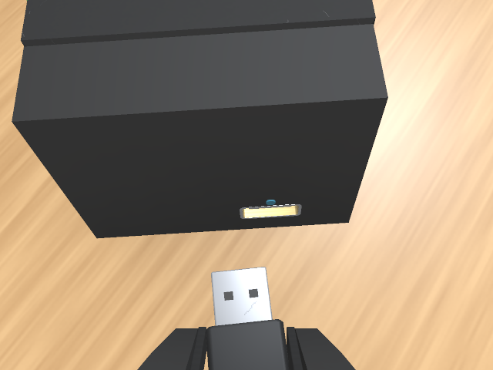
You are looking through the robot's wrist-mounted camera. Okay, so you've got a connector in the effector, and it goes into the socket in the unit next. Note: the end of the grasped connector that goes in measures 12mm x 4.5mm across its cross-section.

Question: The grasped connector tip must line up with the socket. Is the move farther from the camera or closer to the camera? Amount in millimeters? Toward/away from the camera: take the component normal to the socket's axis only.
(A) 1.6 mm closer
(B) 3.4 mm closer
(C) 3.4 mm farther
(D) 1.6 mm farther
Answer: B

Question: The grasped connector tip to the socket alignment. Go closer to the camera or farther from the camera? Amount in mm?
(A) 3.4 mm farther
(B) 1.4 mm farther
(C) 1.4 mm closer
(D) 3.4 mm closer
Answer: D

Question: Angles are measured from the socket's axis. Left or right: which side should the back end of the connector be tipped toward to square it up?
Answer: Left

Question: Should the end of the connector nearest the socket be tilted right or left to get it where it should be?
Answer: right

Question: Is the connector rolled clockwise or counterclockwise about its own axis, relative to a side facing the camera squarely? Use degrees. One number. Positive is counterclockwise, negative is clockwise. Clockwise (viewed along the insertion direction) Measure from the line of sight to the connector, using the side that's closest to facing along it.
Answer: -1.2
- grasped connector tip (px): (238, 272)
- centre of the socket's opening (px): (270, 211)
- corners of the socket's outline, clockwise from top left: (242, 208), (299, 205), (297, 214), (243, 217)
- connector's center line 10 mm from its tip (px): (243, 317)
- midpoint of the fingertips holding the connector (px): (246, 338)
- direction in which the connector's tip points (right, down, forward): [-0.11, -0.89, 0.44]
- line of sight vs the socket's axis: 65.7 deg

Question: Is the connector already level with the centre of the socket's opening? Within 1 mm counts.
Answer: no
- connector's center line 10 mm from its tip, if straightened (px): (240, 317)
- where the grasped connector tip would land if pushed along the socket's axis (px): (236, 219)
